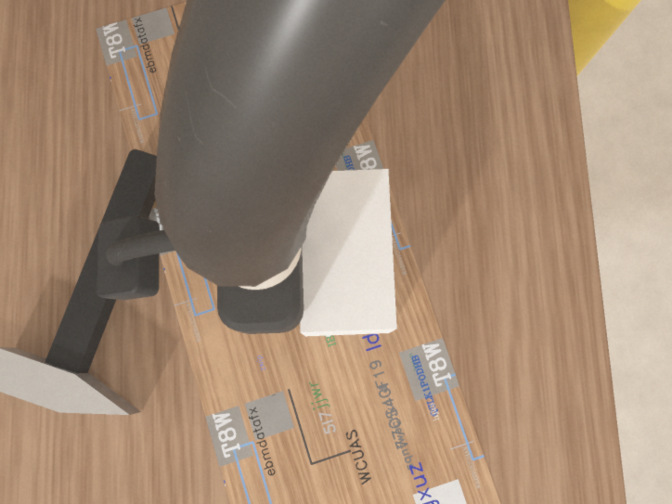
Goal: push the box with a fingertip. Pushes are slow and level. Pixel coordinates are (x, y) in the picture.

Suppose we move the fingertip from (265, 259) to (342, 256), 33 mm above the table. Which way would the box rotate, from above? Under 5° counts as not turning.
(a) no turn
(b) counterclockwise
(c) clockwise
a
